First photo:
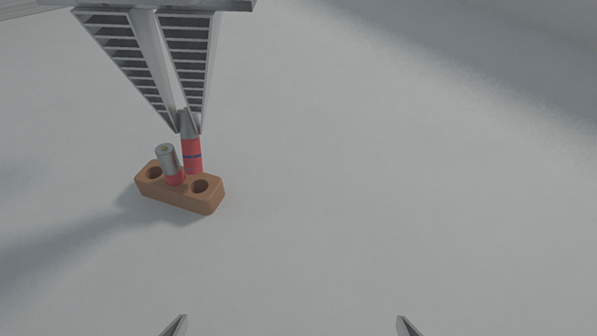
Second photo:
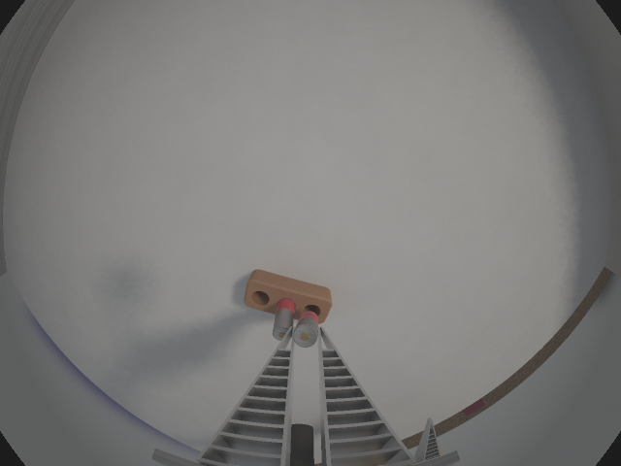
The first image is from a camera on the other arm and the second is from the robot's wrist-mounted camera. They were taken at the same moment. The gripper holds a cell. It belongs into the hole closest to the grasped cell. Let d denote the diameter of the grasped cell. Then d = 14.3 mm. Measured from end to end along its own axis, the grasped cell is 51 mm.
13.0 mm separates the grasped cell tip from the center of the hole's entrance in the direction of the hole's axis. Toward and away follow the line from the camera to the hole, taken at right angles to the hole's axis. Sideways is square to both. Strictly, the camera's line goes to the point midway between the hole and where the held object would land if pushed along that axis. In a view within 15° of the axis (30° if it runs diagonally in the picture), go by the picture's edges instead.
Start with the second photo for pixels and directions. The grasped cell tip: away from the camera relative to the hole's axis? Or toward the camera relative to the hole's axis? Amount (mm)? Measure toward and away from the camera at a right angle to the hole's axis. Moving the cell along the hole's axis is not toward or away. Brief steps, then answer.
The second photo: tip at (309, 319), hole at (311, 311)
The first photo: tip at (193, 172), hole at (198, 186)
Let g be the gap along the axis, d the offset away from the second photo's camera, and s the offset to the right in the second photo
s ≈ -1.9 mm
In the second photo it looks 6.2 mm out along the axis: 0.64 g + 0.77 d + 0.01 s = 6.2
In the first photo it looks 11.3 mm out along the axis: 0.69 g - 0.65 d - 0.32 s = 11.3
Solving: g = 13.0 mm, d = -2.7 mm
Answer: toward, 2.7 mm
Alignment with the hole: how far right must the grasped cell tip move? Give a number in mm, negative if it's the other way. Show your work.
Tip at (309, 319), hole at (311, 311)
Gap along the axis ≈ 13.0 mm
Pushed straight in, it lands at (309, 309)
Its miss has a component of 2.3 px left
Scale that way ≈ 1.2 px/mm
Offset = 2.3 / 1.2 = 1.9 mm
Answer: 1.9
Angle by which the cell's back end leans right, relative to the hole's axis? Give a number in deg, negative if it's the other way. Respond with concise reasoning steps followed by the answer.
Tip at (309, 319)
50 mm back along its center line: (305, 336)
If it were straight, that would be at (309, 370)
The difference has a component of 3.8 px left
At about 1.69 px/mm, that's 3.8 / 1.69 = 2.2 mm
Its back end leans asin(2.2 / 50) = 3° that way, so its tip points right
Answer: -3
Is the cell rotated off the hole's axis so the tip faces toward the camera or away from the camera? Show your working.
If it were straight, the cell would be seen about 42° from end-on
It's seen about 12° from end-on
Its back end leans 42 - 12 = 30° toward the camera, so its tip points away from the camera
Answer: away
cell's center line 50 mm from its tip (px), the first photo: (187, 108)
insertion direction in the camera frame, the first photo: [0.00, 0.70, 0.72]
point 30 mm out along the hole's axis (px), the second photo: (311, 337)
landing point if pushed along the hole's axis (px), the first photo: (197, 183)
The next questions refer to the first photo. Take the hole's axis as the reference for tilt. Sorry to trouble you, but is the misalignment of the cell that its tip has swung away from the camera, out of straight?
No
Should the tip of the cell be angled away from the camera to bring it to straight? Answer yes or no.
yes
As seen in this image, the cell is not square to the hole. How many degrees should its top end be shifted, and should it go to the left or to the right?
11 degrees, to the left
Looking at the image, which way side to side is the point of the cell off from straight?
Left
